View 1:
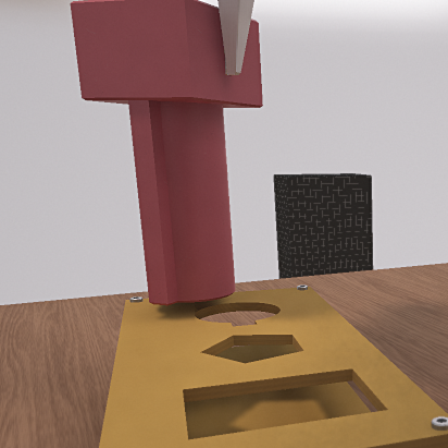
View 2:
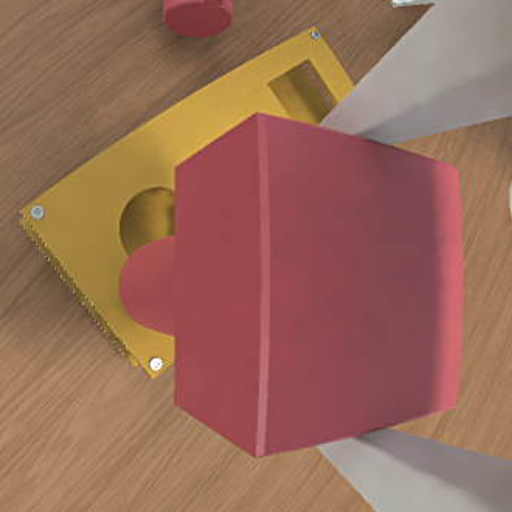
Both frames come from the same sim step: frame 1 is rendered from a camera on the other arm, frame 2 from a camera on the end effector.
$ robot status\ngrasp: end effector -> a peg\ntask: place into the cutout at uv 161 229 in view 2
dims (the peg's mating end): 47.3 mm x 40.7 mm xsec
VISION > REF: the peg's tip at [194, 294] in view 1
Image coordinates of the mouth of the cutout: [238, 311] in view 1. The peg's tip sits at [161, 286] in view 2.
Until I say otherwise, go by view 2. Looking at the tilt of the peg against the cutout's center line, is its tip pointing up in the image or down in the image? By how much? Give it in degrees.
0 deg

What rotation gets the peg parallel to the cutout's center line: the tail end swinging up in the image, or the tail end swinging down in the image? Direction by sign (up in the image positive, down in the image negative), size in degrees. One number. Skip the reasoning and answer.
0

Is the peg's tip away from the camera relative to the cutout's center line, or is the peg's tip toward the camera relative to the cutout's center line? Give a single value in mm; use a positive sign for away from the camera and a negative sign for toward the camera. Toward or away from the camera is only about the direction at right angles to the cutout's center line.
-7.2

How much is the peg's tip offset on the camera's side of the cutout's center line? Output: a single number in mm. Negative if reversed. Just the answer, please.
7.2

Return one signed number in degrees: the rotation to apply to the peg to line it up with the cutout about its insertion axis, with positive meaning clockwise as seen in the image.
-39

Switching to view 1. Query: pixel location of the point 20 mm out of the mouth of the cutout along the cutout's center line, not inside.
[235, 272]

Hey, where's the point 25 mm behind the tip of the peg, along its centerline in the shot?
[190, 245]

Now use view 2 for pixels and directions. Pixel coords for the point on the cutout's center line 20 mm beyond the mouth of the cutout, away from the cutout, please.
[176, 224]

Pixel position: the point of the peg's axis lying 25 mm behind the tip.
[181, 285]

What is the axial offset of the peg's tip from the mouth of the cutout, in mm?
6.7

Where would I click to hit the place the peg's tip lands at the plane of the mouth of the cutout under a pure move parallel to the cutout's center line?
[156, 285]

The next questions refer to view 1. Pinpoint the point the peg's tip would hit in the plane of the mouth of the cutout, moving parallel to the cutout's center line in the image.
[195, 306]

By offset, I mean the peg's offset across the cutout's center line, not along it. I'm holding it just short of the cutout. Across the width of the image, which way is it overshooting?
To the left.

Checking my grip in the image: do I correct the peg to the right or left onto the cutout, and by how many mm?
Right, 20.4 mm
